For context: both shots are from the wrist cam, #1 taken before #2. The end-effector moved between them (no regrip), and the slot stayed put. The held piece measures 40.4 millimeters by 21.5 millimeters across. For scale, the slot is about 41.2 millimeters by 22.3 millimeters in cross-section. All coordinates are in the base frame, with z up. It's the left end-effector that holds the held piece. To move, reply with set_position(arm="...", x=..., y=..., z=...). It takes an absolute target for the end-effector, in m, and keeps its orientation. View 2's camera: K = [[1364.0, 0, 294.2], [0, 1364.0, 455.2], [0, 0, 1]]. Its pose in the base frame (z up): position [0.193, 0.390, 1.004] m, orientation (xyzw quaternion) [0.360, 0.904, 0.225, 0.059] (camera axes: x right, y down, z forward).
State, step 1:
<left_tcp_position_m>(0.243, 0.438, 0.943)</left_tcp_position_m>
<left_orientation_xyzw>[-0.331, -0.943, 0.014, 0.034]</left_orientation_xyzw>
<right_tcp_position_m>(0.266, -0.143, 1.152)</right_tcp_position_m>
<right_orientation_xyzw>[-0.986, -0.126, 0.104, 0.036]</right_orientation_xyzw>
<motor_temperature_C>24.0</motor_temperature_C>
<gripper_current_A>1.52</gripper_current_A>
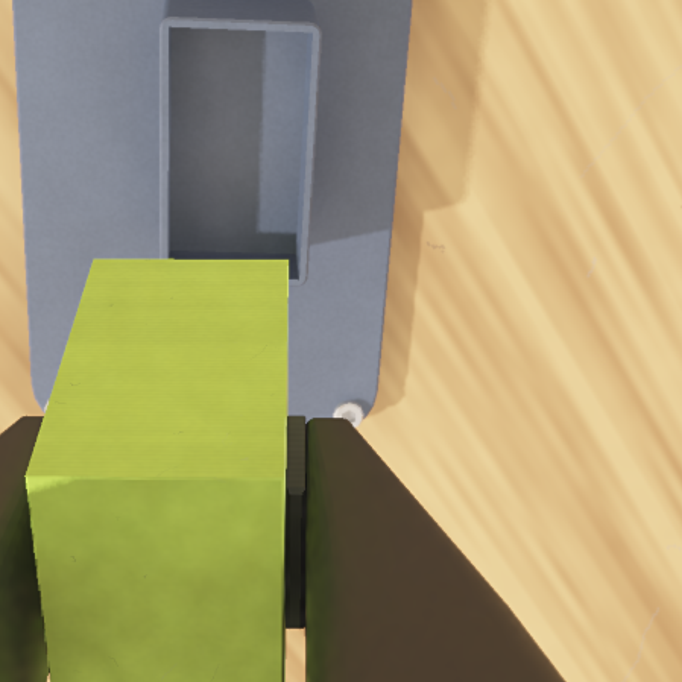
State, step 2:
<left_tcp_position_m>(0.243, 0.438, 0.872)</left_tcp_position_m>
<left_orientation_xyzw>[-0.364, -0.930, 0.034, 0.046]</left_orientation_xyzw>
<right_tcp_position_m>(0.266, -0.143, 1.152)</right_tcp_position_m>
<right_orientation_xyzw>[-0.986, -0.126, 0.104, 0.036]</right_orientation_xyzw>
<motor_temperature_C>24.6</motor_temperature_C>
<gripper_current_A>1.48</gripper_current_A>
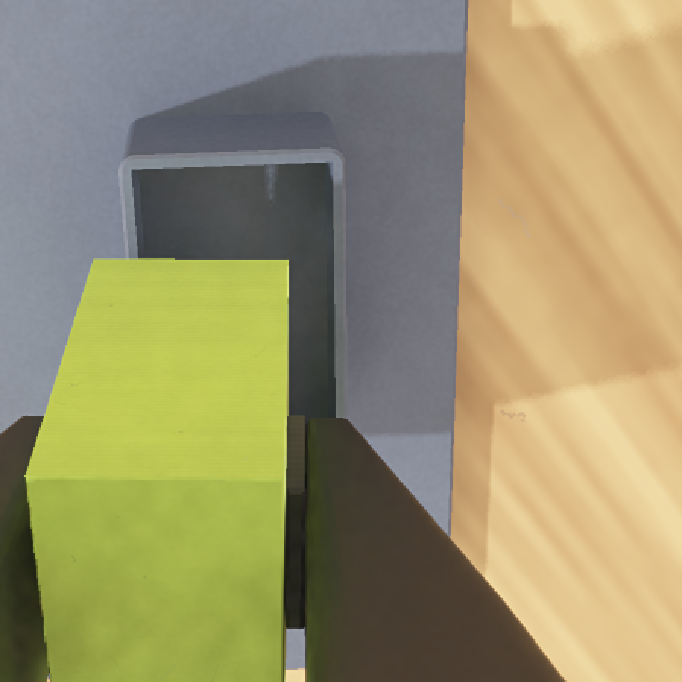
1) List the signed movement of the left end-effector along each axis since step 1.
(0.000, 0.000, -0.071)
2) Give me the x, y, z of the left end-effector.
(0.243, 0.438, 0.872)
